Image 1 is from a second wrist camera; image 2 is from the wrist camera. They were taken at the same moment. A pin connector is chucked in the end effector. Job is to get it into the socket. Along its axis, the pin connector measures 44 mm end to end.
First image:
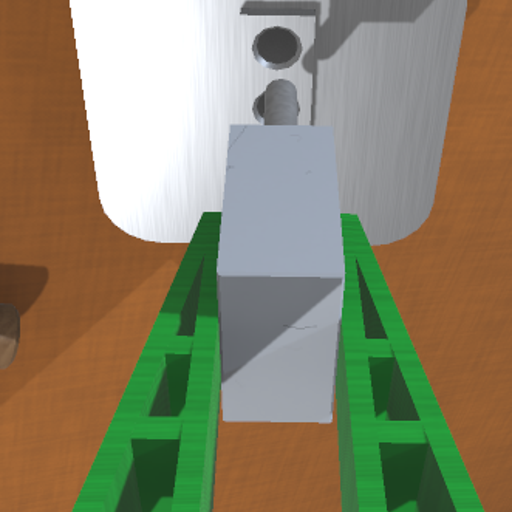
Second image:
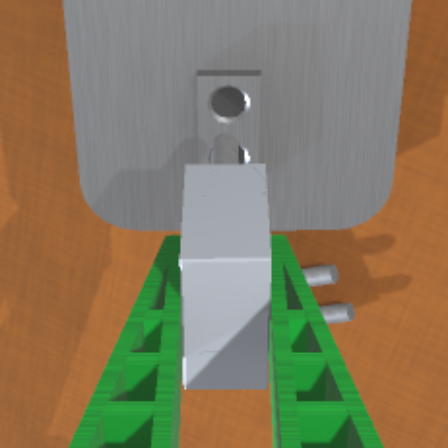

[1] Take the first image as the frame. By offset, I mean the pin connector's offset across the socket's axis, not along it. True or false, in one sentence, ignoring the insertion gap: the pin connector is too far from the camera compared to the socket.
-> False, it is not too far from the camera.
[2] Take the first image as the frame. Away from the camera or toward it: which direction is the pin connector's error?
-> Toward the camera.
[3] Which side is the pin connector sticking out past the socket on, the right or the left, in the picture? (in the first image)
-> right
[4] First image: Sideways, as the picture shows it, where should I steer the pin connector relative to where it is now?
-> Further left
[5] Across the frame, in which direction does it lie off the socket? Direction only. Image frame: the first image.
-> right
